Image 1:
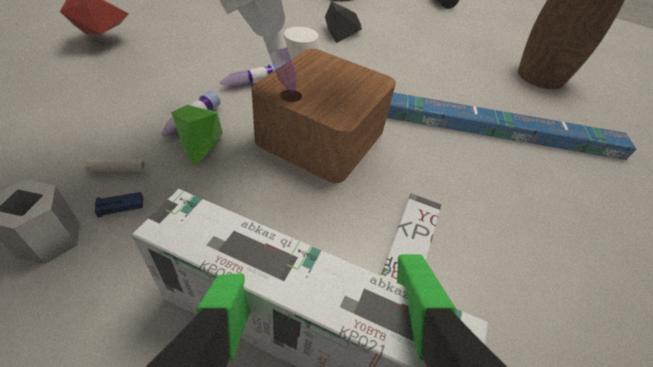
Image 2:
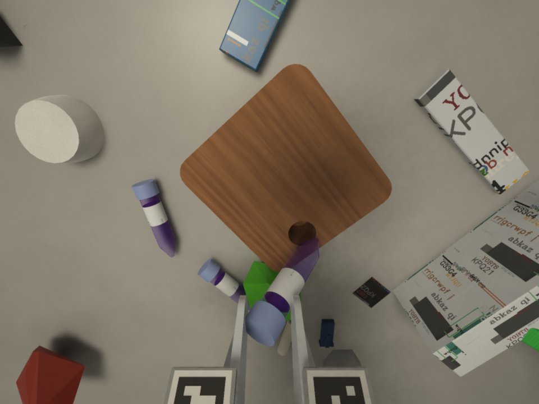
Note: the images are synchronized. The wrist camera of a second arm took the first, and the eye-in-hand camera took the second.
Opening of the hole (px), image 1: [290, 95]
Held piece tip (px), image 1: [293, 93]
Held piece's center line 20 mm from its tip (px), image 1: [281, 59]
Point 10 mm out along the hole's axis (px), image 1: [291, 81]
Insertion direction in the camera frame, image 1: [-0.10, 0.68, 0.73]
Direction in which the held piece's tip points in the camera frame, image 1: [0.31, 0.88, 0.36]
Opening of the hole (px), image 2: [302, 233]
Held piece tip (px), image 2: [316, 239]
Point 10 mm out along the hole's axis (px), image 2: [304, 244]
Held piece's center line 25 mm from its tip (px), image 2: [292, 278]
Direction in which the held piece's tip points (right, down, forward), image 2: [0.50, -0.53, 0.68]
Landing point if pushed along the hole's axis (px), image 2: [314, 234]
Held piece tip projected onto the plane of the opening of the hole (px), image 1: [293, 101]

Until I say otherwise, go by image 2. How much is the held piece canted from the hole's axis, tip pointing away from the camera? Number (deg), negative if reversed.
-6.3

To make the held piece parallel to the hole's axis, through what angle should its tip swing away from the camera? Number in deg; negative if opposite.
6.3

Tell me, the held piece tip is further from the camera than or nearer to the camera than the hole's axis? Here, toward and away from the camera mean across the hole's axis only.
Further

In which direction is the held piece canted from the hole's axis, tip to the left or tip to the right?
Right

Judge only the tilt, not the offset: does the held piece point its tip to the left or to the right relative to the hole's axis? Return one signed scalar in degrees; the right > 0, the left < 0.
33.5

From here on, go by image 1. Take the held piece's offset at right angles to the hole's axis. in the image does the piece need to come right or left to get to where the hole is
left

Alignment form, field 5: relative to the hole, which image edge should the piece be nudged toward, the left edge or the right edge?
Left edge
